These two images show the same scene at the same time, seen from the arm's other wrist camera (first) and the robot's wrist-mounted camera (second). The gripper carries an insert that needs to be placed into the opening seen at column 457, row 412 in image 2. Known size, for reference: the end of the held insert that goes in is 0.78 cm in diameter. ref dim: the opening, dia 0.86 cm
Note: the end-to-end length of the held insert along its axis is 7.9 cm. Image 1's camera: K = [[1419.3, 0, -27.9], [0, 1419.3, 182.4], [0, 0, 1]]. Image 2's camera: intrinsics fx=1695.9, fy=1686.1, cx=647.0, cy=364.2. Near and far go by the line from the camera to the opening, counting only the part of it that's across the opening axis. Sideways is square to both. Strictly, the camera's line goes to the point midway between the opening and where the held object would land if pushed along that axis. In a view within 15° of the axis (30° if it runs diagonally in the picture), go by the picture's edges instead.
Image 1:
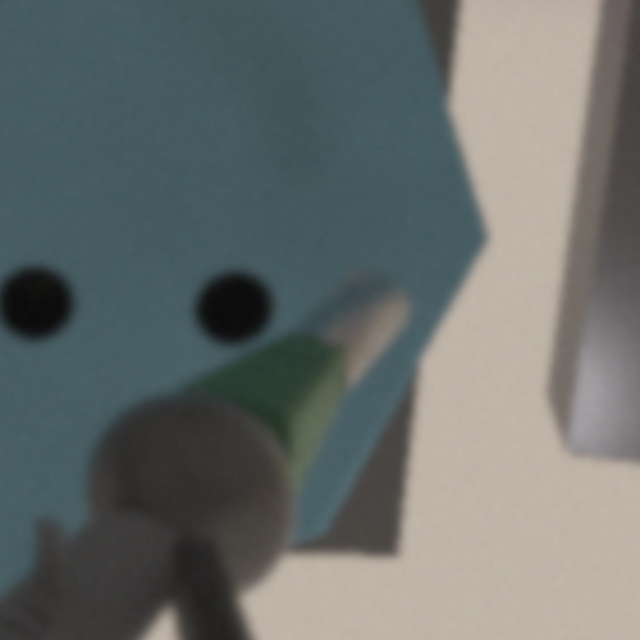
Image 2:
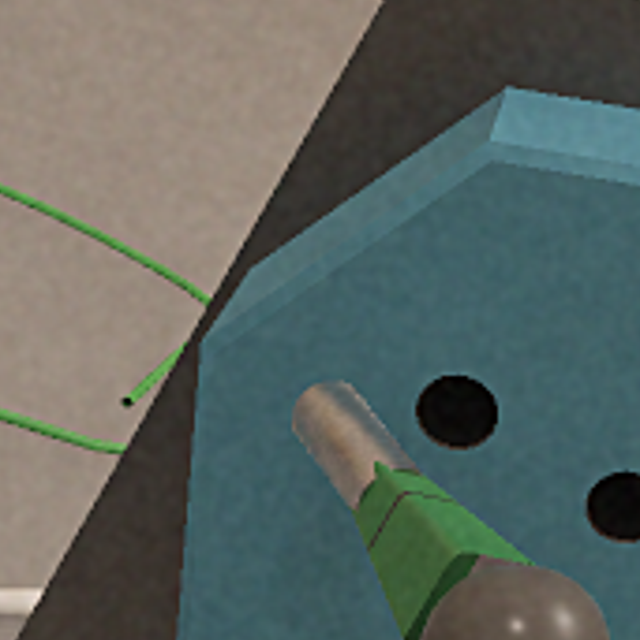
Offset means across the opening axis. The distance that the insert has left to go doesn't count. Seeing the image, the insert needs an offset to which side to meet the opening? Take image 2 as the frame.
The right
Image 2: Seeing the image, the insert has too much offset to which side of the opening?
The left
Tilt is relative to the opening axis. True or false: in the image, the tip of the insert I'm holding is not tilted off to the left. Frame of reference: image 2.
False
